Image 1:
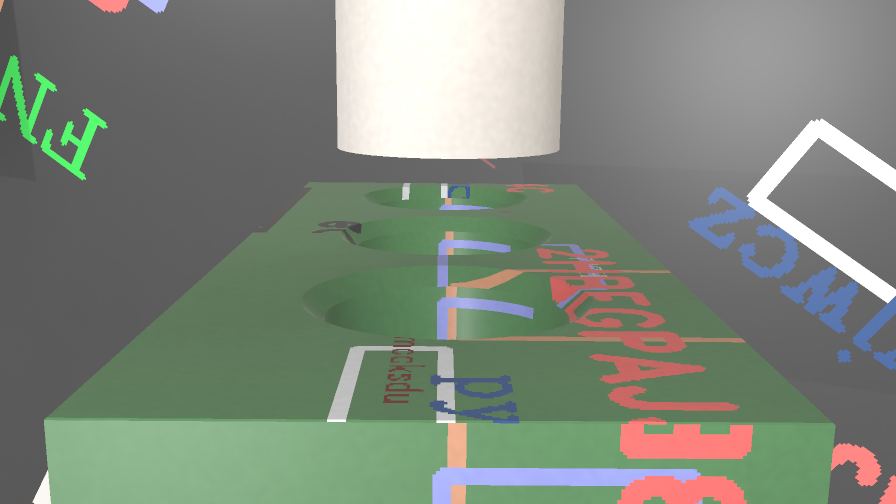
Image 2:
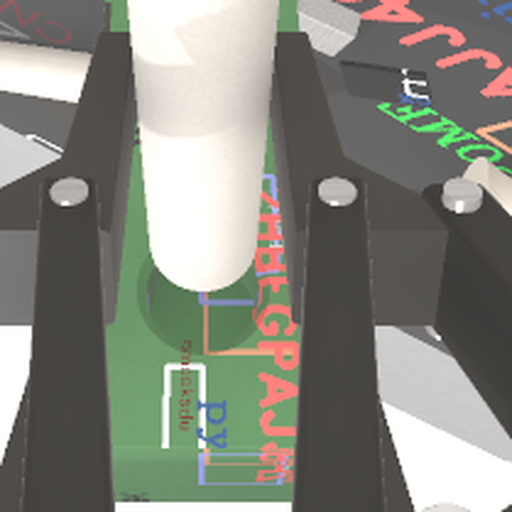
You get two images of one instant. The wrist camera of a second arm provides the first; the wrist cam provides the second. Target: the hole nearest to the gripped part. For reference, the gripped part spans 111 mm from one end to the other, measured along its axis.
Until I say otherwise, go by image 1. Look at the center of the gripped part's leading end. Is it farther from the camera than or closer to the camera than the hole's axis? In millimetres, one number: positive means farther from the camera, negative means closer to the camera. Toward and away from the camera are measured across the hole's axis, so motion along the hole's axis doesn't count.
+4.1
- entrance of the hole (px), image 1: [447, 296]
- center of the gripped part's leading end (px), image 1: [448, 147]
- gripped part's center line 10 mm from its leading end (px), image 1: [449, 44]
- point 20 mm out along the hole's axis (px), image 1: [448, 91]
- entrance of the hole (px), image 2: [203, 287]
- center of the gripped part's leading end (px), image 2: [203, 239]
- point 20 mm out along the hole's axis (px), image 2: [203, 246]
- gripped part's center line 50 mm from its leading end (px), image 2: [203, 104]
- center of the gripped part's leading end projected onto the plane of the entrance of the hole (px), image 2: [203, 269]
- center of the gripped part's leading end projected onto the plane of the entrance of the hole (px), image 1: [447, 286]
